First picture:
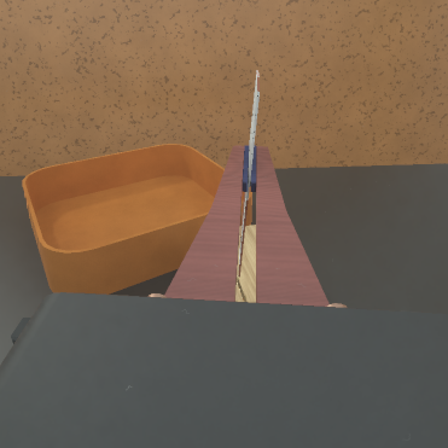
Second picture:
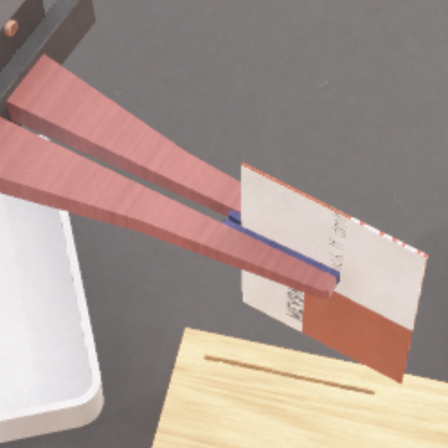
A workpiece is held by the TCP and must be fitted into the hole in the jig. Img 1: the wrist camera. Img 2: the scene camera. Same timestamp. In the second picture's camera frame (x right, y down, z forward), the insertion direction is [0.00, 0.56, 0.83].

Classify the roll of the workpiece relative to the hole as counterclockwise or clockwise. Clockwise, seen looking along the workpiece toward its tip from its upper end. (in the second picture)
Clockwise
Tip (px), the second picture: (321, 341)
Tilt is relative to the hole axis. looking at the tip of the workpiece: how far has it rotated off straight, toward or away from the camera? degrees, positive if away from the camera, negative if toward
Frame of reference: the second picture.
+4°
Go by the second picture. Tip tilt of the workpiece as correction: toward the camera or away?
As correction, the tip should be tilted 4° toward the camera.
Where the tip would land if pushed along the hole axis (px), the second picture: (317, 381)
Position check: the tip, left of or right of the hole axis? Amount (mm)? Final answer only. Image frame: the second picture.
9 mm right
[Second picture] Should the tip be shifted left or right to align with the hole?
Left
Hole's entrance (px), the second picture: (289, 374)
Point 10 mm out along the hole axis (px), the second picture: (290, 360)
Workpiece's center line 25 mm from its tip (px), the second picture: (324, 306)
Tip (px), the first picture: (241, 244)
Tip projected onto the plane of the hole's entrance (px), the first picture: (240, 285)
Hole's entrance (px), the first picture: (244, 296)
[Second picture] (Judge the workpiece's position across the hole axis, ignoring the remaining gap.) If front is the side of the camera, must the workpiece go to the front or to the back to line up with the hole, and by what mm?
To the back, 1 mm.
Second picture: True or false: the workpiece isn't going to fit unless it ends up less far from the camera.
False
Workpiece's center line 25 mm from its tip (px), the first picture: (245, 201)
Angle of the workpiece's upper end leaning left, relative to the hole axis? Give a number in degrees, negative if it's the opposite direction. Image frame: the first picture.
-4
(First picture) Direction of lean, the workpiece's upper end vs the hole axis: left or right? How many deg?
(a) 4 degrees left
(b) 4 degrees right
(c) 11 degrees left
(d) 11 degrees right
b
